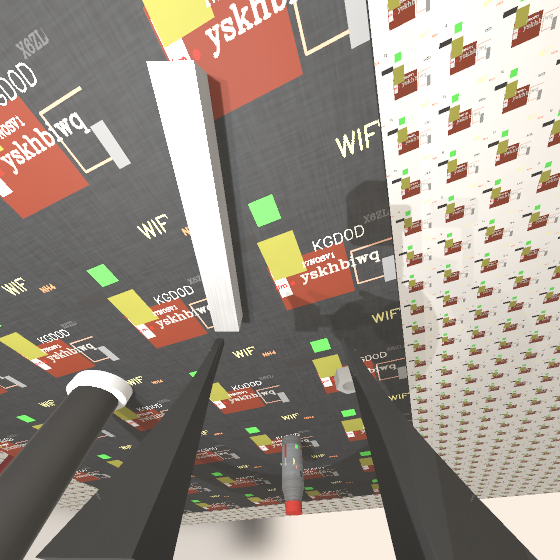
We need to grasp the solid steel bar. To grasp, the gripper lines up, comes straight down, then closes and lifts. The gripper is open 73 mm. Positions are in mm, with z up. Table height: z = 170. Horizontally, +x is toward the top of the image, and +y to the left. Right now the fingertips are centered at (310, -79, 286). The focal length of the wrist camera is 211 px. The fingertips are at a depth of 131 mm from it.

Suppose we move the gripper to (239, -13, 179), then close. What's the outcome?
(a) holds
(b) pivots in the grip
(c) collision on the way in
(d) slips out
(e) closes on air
b

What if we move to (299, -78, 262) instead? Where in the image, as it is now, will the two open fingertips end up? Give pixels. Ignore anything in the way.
(231, 326) and (329, 326)

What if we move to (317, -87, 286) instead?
(234, 332) and (355, 332)

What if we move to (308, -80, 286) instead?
(224, 342) and (341, 342)

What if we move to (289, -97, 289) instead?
(253, 366) and (363, 366)

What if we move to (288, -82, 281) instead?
(233, 357) and (338, 357)

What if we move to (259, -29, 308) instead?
(151, 420) and (261, 420)

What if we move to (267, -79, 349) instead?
(206, 507) and (359, 508)

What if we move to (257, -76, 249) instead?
(237, 349) and (318, 349)
